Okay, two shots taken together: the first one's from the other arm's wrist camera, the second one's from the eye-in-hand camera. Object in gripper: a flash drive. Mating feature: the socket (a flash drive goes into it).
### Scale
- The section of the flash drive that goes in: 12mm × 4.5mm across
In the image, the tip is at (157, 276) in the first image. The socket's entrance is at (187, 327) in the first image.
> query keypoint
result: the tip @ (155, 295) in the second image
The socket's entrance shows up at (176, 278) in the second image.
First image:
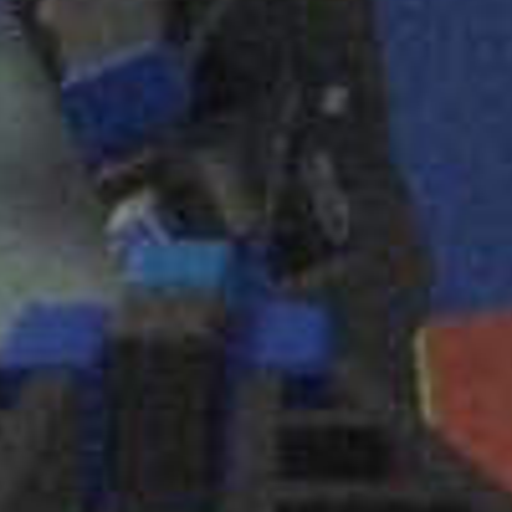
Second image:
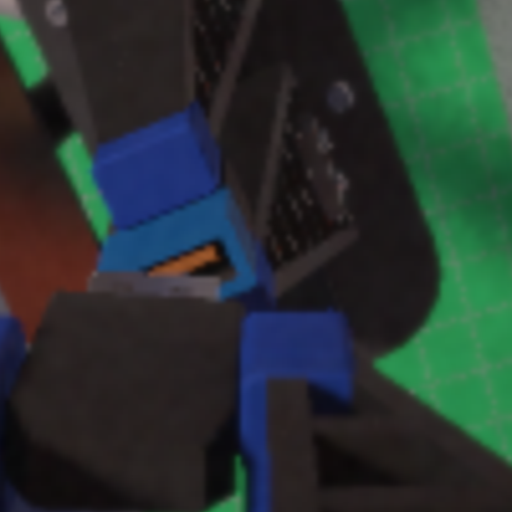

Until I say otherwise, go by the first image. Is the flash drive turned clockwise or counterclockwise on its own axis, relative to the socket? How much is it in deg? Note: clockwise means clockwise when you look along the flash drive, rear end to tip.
26.1° clockwise
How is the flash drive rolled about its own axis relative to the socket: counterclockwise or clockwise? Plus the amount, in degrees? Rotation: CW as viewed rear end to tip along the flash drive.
26.1° clockwise
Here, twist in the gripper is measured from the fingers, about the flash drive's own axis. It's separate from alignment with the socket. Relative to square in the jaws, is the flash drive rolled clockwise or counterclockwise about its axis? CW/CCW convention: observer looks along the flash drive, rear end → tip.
Clockwise
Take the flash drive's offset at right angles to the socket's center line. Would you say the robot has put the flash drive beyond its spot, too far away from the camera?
Yes
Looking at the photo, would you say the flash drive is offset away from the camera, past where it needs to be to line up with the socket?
Yes
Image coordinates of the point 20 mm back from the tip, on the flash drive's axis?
(166, 225)
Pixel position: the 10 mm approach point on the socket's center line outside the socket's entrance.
(194, 294)
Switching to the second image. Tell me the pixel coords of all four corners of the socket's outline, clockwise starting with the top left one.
(113, 280), (220, 236), (239, 277), (132, 320)
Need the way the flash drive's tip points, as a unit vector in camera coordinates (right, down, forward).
[0.00, -0.35, 0.94]
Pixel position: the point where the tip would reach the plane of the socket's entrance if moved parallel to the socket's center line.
(161, 244)
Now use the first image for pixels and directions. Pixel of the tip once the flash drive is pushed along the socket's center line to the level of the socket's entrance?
(141, 329)
